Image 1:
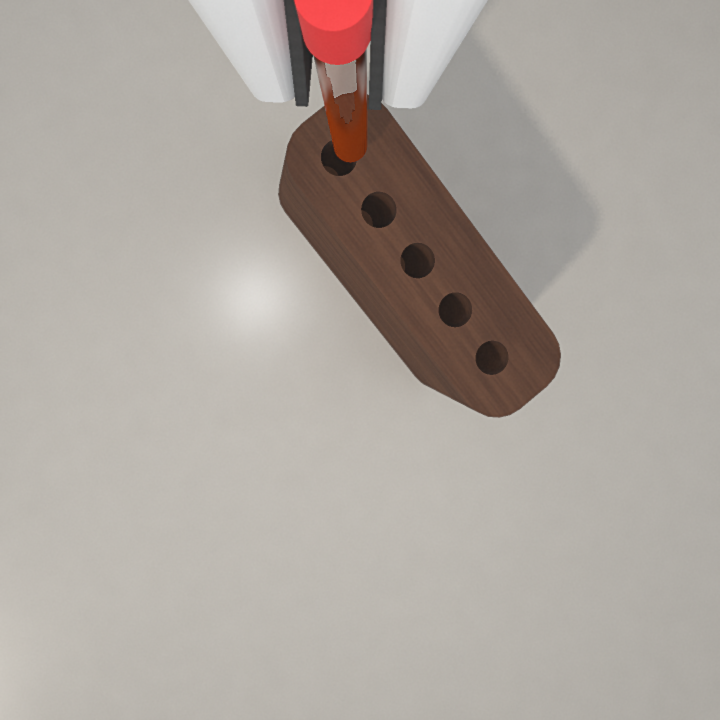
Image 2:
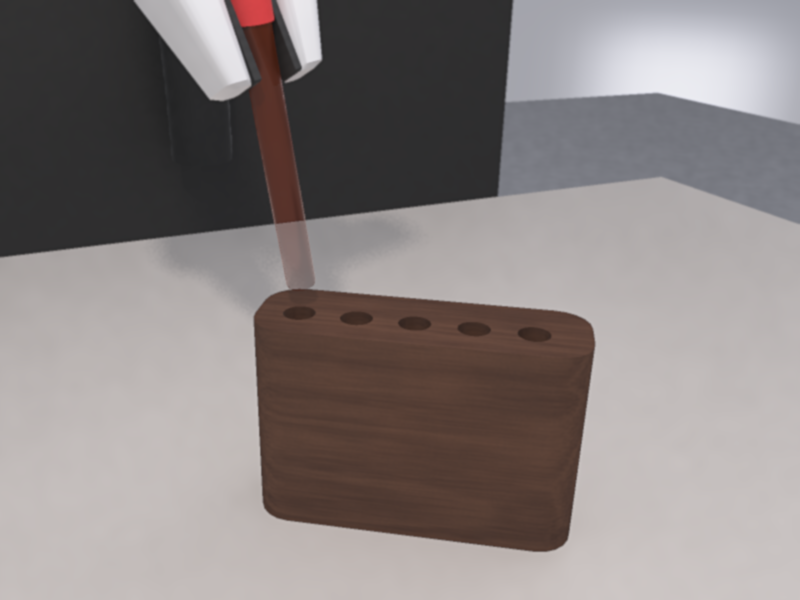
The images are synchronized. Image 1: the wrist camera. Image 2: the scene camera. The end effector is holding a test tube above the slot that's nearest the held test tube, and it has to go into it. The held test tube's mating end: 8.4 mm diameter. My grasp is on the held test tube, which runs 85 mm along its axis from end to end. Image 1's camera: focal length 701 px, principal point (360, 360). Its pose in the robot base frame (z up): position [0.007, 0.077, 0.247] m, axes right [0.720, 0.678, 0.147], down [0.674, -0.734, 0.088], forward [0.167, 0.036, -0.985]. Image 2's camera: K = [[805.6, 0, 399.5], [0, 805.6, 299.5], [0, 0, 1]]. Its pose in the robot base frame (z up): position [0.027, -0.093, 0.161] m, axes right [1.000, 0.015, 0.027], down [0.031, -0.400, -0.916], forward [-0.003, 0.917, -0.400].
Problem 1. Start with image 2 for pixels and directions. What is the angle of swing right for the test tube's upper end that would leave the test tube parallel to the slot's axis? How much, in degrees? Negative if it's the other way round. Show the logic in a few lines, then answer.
Bottom at (301, 284)
50 mm back along its center line: (270, 113)
If it were straight, that would be at (297, 107)
The difference has a component of 27.1 px left
At about 3.9 px/mm, that's 27.1 / 3.9 = 6.9 mm
Its upper end leans asin(6.9 / 50) = 8° that way, so its bottom points right
=> 8
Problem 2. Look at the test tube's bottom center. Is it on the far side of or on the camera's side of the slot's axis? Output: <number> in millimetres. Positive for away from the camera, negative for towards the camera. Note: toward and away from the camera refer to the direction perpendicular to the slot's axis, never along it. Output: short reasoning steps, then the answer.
Image 2: bottom at (301, 284), slot at (299, 312)
Image 1: bottom at (350, 145), slot at (338, 157)
Let g be the gap along the axis, d the offset away from image 2's camera, and s the offset to the right in image 2
s ≈ 0.8 mm
In image 2 it looks 8.1 mm out along the axis: 0.91 g + 0.41 d = 8.1
In image 1 it looks 3.9 mm out along the axis: 0.22 g + 0.97 d - 0.07 s = 3.9
Solving: g = 7.9 mm, d = 2.3 mm
=> 2.3
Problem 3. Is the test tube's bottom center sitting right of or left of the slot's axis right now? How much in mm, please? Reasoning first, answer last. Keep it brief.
Bottom at (301, 284), slot at (299, 312)
Gap along the axis ≈ 7.9 mm
Pushed straight in, it lands at (302, 309)
Its miss has a component of 2.7 px right
Scale that way ≈ 3.49 px/mm
Offset = 2.7 / 3.49 = 0.8 mm
=> Right, 0.8 mm
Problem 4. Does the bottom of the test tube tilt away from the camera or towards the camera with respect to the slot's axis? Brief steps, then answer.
If it were straight, the test tube would be seen about 67° from end-on
It's seen about 63° from end-on
Its upper end leans 67 - 63 = 4° towards the camera, so its bottom points away from the camera
=> Away
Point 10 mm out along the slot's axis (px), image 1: (343, 149)
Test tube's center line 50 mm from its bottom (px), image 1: (343, 79)
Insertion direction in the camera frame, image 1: [-0.15, -0.09, 0.99]
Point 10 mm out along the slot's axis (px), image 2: (298, 280)
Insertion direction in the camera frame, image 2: [-0.03, 0.92, 0.40]
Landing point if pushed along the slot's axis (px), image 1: (346, 152)
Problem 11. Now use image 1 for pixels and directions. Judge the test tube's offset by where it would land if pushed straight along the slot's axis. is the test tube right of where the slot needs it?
yes
